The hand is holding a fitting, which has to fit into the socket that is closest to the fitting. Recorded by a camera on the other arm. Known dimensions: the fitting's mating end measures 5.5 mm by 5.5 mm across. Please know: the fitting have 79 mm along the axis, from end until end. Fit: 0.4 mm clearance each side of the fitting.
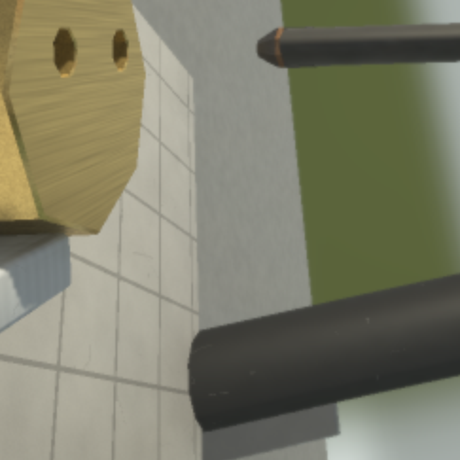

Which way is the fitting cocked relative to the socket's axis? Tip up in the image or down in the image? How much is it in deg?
0 degrees

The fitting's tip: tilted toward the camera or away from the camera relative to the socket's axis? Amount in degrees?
away, 8 degrees
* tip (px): [259, 48]
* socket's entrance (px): [65, 52]
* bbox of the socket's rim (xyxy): [54, 29, 76, 75]
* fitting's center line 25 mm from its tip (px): [438, 43]
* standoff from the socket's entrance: 25.7 mm
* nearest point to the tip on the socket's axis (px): [259, 47]
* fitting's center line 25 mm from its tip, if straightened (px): [438, 44]
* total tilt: 8 degrees
